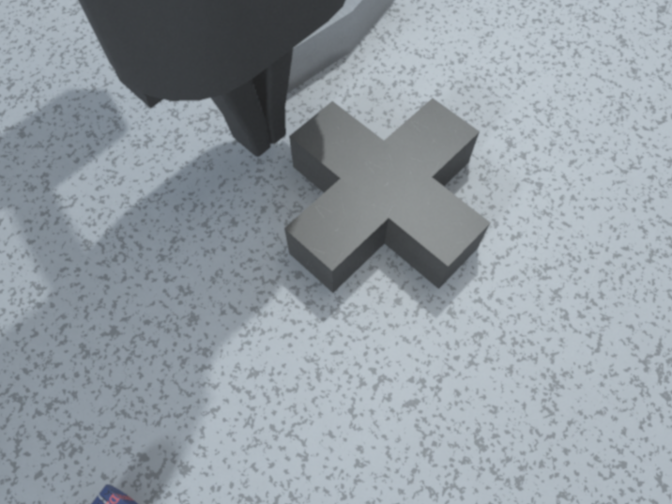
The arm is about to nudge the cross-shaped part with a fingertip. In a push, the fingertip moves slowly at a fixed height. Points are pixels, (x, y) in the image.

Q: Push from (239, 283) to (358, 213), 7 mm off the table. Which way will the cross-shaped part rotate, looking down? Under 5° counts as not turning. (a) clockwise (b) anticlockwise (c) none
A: c

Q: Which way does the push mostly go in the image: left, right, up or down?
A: right
